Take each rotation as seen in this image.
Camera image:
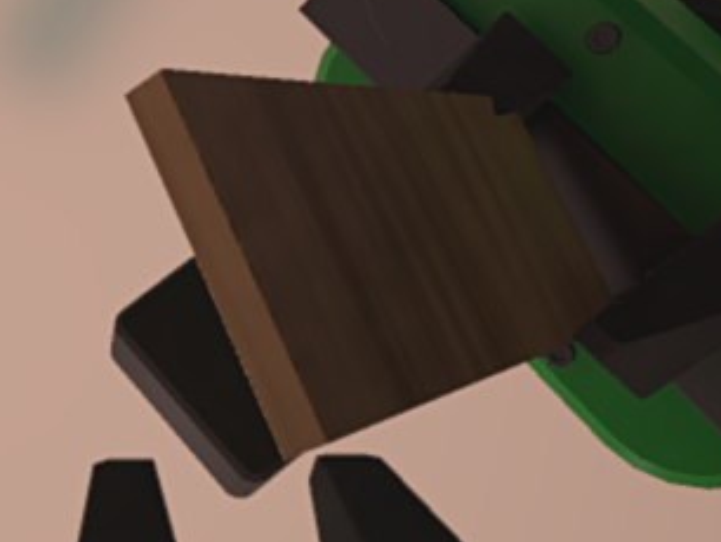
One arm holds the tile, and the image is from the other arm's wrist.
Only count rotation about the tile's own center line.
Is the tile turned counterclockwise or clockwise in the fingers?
Clockwise
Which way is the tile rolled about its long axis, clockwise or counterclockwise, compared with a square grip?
Clockwise
